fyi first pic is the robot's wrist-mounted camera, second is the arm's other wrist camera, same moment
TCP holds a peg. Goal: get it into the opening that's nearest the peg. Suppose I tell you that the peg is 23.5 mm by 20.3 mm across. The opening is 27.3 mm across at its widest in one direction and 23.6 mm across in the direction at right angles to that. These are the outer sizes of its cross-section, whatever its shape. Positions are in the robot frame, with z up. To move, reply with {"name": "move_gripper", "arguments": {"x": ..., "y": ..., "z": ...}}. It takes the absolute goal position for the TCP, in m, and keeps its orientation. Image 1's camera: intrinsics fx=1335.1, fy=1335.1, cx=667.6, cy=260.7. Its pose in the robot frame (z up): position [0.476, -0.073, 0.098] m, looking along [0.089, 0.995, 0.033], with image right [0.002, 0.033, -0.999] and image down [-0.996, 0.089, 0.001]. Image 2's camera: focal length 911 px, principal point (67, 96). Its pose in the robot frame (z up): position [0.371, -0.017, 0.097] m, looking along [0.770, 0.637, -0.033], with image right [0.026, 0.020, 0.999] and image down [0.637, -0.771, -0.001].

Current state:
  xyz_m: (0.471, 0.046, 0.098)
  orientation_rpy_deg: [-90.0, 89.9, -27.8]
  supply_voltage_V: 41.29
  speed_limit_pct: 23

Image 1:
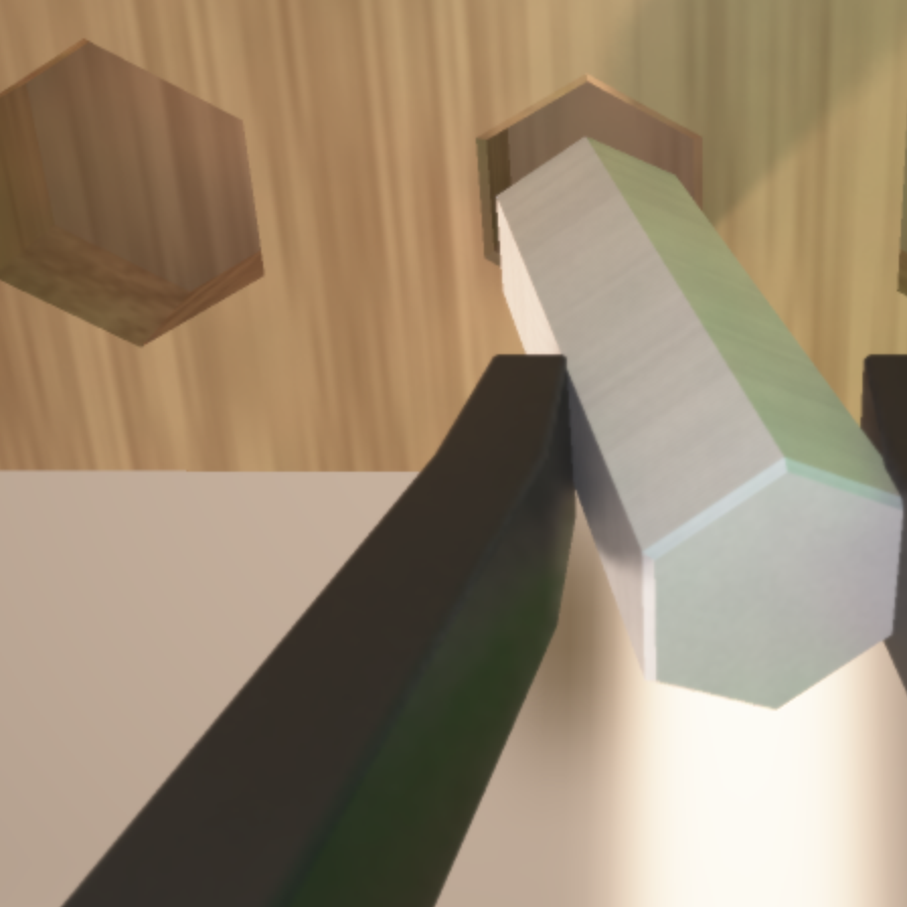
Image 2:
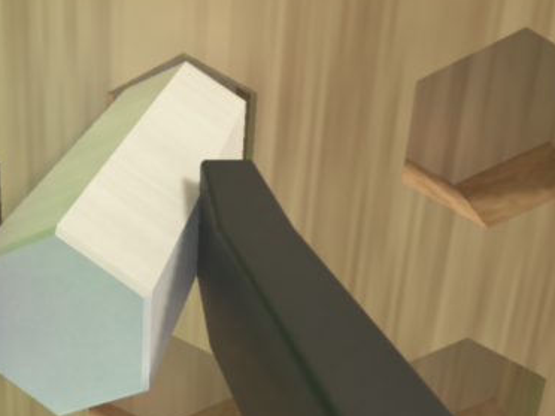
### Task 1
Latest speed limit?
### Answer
23%

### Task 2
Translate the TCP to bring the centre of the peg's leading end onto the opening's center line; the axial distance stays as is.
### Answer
{"name": "move_gripper", "arguments": {"x": 0.473, "y": 0.045, "z": 0.098}}

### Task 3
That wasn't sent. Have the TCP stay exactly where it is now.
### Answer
{"name": "move_gripper", "arguments": {"x": 0.471, "y": 0.046, "z": 0.098}}
